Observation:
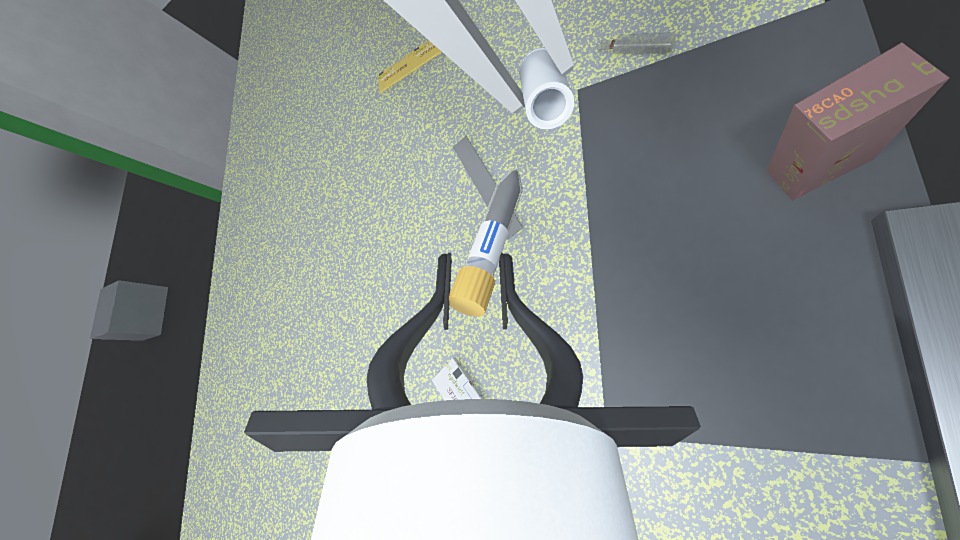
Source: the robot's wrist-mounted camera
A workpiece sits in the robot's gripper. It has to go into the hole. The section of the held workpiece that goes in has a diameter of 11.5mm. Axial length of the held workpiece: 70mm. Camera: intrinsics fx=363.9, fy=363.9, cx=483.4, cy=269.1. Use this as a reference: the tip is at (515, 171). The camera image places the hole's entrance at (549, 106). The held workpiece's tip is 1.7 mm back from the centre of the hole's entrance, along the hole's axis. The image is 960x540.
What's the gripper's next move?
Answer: Swing the workpiece's back end 19.9 deg right and 4.1 deg toward the camera, pivoting on its tip. Shift the workpiece 19 mm right and 24 mm toward the camera. Then push it straight in.

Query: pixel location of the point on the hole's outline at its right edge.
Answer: (566, 102)

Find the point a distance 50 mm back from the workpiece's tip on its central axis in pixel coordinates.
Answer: (482, 261)

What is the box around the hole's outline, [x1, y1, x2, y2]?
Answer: [533, 90, 566, 122]

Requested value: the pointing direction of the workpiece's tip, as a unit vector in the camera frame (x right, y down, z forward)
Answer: [0.30, -0.82, 0.48]

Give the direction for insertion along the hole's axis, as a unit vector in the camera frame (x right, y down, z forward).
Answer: [-0.02, -0.77, 0.64]

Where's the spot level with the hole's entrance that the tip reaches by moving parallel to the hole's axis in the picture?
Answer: (515, 168)
